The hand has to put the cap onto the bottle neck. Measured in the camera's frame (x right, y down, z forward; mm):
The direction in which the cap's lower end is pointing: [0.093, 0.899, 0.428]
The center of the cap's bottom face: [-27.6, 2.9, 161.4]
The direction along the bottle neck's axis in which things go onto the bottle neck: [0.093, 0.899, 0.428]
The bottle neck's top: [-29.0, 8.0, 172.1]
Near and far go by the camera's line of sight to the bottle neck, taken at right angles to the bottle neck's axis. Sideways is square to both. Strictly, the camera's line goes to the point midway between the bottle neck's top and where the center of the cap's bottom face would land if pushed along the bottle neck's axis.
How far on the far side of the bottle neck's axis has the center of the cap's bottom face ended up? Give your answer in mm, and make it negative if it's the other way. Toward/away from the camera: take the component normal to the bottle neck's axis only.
-7.8
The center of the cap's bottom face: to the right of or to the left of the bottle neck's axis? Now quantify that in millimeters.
right, 0.5 mm
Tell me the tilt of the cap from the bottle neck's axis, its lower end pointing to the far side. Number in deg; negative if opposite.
0
